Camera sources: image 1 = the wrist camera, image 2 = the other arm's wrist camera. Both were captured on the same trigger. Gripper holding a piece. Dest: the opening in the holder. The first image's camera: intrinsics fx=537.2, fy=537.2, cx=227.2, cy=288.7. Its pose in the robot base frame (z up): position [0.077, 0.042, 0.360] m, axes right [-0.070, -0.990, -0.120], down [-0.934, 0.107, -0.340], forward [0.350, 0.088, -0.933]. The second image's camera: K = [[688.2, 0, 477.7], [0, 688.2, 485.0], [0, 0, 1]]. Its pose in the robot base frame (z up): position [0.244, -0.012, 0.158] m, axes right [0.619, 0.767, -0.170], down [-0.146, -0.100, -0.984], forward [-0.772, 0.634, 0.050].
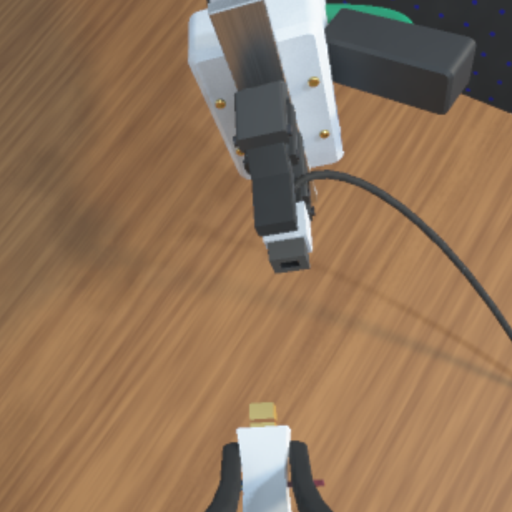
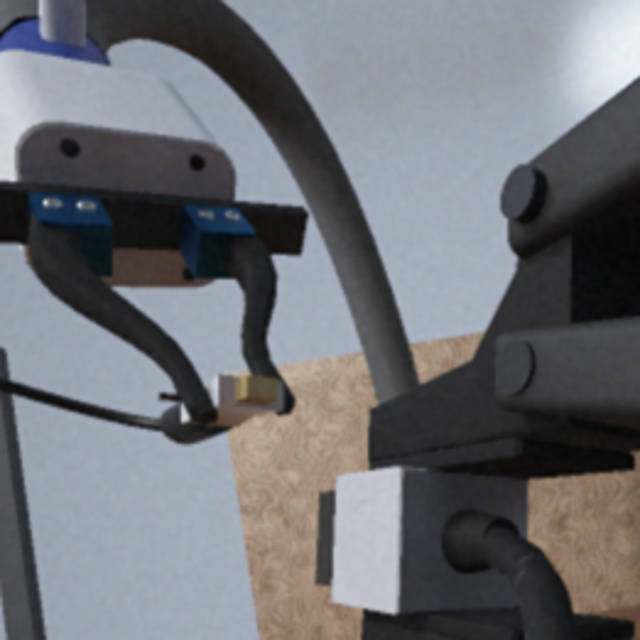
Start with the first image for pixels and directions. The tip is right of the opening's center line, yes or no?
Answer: No

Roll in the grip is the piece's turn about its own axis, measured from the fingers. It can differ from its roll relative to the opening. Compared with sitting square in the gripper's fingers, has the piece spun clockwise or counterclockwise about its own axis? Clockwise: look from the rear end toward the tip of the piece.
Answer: Counterclockwise

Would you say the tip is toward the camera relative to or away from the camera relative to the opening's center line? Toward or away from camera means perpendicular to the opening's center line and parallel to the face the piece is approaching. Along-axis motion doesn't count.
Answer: Toward

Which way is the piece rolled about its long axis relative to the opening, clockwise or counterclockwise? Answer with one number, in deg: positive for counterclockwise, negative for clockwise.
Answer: -2.4

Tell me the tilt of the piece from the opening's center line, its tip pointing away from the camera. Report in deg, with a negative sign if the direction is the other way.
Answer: 0.0
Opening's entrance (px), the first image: (289, 264)
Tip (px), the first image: (262, 404)
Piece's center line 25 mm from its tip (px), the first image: (266, 492)
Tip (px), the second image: (262, 387)
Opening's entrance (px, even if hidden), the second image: (366, 539)
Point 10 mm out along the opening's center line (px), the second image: (335, 538)
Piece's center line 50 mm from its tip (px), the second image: (200, 417)
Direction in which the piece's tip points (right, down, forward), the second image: [0.60, -0.05, -0.80]
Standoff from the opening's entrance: 63.1 mm
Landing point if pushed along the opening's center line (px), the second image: (410, 316)
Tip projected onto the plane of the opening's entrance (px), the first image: (255, 226)
